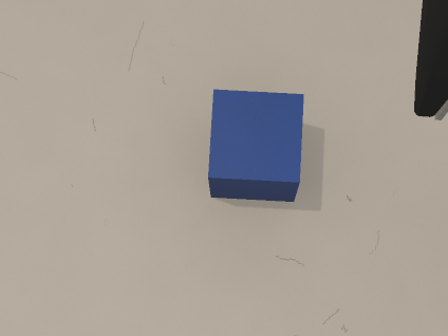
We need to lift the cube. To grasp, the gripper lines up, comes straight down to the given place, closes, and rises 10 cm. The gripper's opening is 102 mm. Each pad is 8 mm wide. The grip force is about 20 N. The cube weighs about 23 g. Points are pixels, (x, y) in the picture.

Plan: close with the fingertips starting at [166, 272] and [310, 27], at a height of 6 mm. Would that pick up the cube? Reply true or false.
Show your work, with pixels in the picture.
Way in: clear.
The fingers overlap it by 24 mm from their tips.
Width at the pads: 34 mm
Once gripped, the pads press on it about 10° from head-on.
Weight: about 23 g
Center of mass: [255, 148], 7 mm horizontally from the middle of where it's gripped
The pads can hold that.
Answer: true
